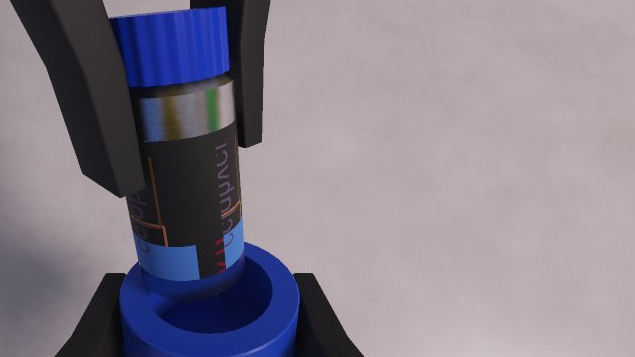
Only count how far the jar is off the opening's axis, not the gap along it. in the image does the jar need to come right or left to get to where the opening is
right
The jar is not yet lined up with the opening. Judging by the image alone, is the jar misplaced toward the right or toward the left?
Toward the left
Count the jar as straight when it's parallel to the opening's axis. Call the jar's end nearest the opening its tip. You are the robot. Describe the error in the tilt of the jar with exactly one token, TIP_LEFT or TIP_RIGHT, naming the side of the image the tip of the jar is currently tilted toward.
TIP_RIGHT
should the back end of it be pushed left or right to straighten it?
right
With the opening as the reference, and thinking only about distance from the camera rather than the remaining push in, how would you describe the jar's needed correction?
Closer to the camera
